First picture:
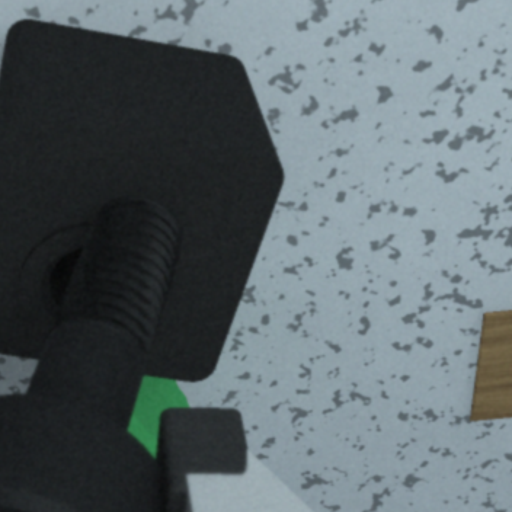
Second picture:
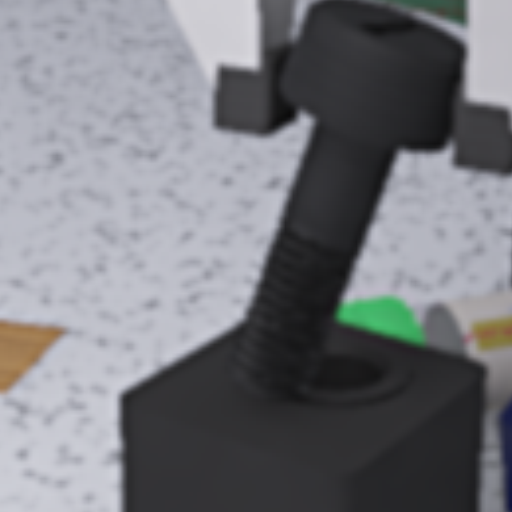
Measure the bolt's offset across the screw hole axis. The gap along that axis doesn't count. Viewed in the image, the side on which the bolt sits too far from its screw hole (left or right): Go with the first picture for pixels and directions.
Right
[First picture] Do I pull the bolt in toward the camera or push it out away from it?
Push it out away from the camera, 13.7 mm.
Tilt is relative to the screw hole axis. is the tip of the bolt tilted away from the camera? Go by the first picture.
no
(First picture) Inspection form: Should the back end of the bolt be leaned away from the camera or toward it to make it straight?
The back end should be leaned 5.9° toward the camera.
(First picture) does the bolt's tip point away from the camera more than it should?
no
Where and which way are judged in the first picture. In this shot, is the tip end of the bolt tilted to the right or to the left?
It's tilted to the right.
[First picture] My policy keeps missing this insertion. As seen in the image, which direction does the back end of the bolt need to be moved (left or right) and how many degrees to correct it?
Right, 16.9 degrees
